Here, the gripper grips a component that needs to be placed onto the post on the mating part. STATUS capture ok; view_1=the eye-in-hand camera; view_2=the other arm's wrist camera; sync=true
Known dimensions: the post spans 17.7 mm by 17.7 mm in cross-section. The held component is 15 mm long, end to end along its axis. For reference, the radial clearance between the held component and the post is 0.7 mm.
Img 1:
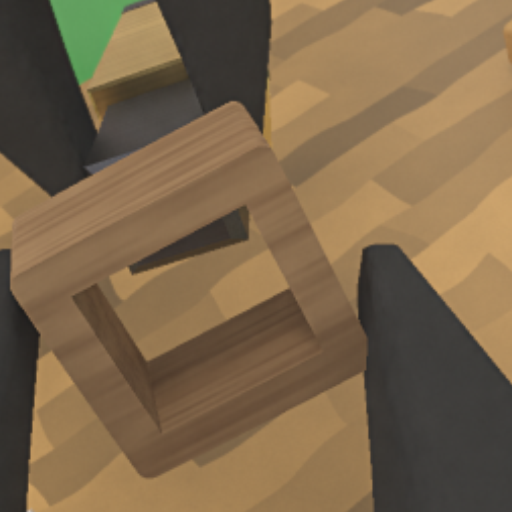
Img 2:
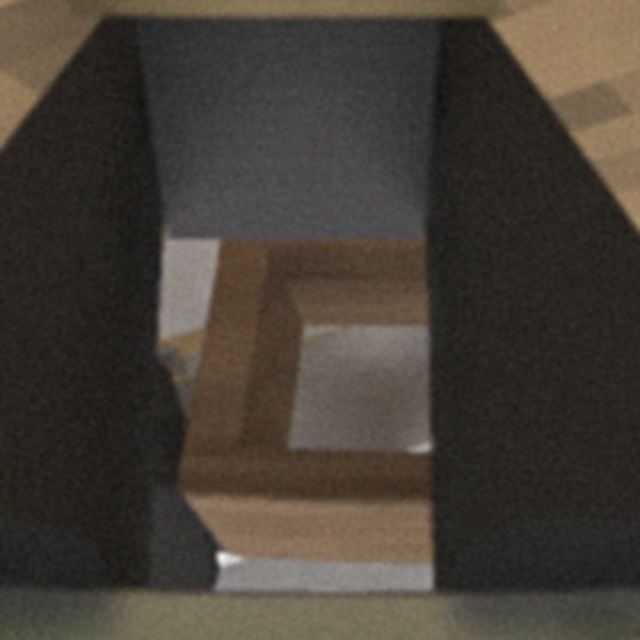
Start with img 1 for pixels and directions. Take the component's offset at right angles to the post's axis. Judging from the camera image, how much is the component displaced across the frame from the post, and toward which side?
3 mm toward the right
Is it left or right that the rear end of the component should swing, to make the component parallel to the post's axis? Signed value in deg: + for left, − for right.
11
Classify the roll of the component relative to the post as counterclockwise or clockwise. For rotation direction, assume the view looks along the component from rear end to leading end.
Counterclockwise
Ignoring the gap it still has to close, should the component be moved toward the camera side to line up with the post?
No
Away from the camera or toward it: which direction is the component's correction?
Away from the camera.
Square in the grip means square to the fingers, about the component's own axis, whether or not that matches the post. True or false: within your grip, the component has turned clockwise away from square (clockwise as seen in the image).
False
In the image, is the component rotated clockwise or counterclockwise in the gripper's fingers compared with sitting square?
counterclockwise
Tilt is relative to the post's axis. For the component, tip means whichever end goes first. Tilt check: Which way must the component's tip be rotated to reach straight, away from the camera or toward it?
The tip must be rotated 4° toward the camera.
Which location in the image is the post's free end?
(166, 210)
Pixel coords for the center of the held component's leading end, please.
(181, 261)
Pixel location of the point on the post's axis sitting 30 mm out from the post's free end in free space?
(145, 326)
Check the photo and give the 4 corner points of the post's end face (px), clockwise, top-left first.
(101, 181), (196, 150), (230, 238), (138, 266)
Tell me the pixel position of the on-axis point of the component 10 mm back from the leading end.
(194, 302)
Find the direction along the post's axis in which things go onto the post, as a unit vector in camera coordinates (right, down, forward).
[0.02, -0.45, 0.89]
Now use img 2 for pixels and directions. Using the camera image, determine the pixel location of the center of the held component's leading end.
(362, 345)
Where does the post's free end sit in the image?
(298, 153)
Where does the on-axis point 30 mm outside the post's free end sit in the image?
(305, 348)
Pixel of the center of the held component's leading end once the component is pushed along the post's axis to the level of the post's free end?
(366, 189)
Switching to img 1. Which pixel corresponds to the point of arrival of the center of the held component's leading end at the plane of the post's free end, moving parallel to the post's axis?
(192, 178)
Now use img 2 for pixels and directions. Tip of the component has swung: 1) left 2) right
1
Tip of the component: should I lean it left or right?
Right.
